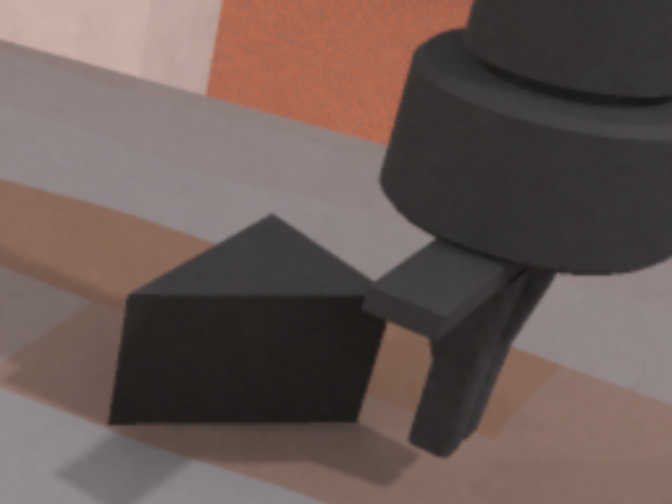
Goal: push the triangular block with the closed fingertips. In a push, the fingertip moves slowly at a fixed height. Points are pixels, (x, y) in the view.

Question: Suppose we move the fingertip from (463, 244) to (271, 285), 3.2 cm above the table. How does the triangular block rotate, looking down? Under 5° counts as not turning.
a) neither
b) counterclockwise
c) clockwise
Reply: a
